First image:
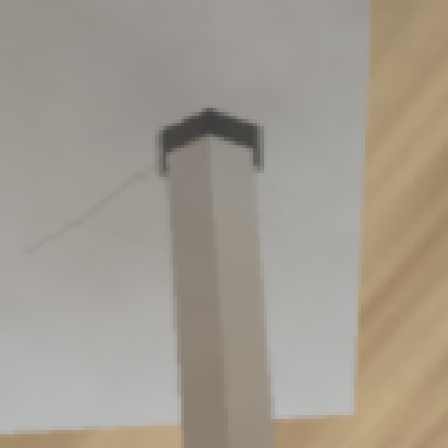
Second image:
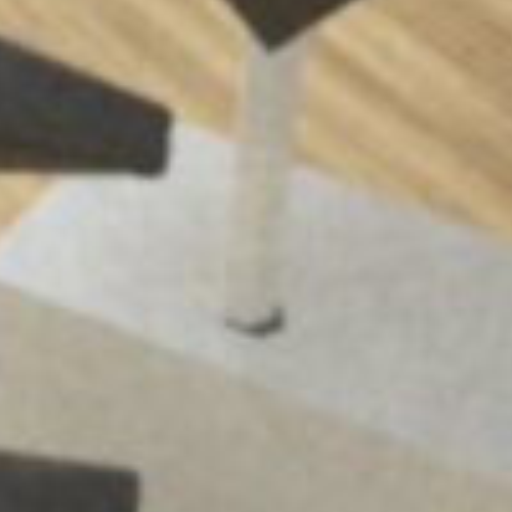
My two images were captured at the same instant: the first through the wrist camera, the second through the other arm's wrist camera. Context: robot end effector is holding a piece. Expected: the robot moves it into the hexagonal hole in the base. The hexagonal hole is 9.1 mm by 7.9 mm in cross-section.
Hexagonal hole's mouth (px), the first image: [210, 151]
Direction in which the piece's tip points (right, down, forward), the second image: [-0.05, 0.80, 0.60]
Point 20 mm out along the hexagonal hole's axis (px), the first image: [223, 345]
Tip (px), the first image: [210, 168]
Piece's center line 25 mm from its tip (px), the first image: [227, 421]

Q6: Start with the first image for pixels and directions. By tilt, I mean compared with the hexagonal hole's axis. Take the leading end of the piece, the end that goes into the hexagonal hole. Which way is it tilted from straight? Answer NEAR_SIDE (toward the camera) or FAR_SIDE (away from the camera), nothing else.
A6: NEAR_SIDE

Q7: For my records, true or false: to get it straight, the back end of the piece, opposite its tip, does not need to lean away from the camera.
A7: True
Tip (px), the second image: [245, 307]
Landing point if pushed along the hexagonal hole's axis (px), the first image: [210, 165]
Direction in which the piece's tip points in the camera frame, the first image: [-0.07, -0.87, 0.49]
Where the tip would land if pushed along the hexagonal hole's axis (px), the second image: [244, 309]

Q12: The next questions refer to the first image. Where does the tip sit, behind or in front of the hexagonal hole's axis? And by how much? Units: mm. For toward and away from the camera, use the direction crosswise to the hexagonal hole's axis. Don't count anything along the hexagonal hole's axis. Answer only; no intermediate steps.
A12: Behind, 1.6 mm

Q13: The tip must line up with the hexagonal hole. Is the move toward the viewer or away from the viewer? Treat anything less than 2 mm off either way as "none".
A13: none
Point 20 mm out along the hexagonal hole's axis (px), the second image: [275, 193]
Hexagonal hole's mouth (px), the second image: [255, 314]

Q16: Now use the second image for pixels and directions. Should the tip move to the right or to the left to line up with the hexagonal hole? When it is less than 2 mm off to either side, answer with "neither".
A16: neither

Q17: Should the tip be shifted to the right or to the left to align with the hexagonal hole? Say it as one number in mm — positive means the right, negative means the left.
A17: +1.5
